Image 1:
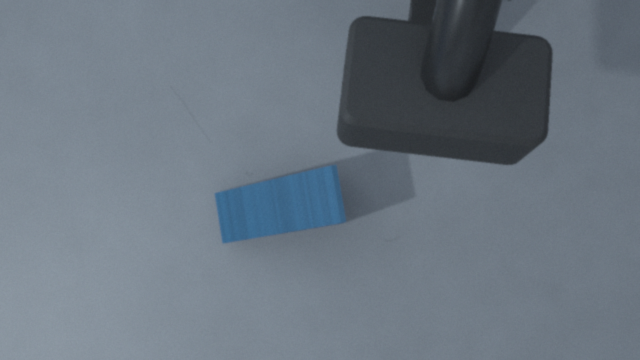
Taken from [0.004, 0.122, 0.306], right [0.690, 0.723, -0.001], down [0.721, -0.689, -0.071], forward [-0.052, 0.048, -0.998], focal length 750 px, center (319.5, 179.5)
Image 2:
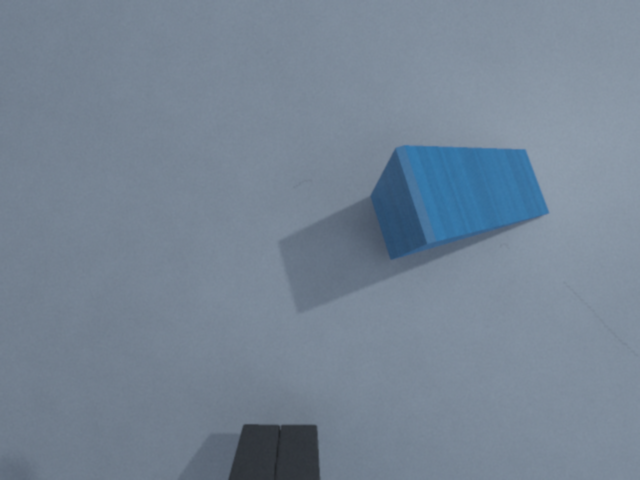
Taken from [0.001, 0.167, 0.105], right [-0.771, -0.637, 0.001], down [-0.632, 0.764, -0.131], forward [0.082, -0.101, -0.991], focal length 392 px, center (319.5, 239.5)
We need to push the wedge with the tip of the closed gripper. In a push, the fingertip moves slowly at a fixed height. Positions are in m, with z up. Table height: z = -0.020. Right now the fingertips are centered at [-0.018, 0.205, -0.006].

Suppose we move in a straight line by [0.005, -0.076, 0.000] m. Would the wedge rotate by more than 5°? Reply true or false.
true

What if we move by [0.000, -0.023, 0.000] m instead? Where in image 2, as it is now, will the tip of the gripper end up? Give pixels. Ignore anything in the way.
[336, 378]

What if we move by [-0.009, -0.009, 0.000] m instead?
[328, 442]

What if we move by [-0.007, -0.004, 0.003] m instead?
[311, 455]
